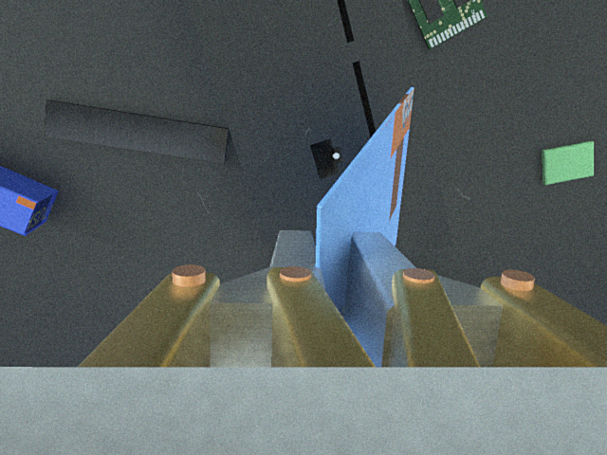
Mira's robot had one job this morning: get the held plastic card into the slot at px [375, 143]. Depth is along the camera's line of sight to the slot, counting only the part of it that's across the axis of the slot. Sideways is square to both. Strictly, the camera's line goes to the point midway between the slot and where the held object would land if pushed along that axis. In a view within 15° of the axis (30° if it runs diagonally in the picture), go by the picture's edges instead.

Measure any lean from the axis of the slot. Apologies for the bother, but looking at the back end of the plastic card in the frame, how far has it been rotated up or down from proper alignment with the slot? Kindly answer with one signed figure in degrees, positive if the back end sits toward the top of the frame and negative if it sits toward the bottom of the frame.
-23°

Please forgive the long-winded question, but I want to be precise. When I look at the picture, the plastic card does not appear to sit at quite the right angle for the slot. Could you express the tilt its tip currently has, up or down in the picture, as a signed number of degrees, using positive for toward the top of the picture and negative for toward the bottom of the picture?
+23°

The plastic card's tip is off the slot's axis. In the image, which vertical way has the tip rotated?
Up

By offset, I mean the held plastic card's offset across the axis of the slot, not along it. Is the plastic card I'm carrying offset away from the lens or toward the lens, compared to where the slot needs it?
It's offset away from the lens.

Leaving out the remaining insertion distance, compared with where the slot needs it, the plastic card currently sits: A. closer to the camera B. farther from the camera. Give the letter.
B

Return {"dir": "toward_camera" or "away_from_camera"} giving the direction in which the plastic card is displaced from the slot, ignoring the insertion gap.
{"dir": "away_from_camera"}

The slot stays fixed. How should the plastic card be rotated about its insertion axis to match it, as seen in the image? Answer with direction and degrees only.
counterclockwise 18 degrees

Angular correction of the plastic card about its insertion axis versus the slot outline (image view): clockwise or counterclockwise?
counterclockwise

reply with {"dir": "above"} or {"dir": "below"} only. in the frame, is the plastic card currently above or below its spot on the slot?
{"dir": "below"}

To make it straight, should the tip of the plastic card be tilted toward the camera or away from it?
The tip should be tilted 20° toward the camera.
